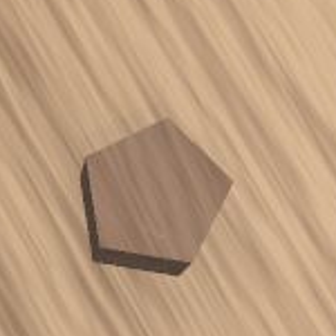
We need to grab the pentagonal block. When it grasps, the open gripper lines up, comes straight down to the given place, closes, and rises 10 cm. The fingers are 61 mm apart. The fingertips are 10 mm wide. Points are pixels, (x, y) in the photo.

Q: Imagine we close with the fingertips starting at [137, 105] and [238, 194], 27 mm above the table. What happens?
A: It's held firmly, and lifts cleanly.
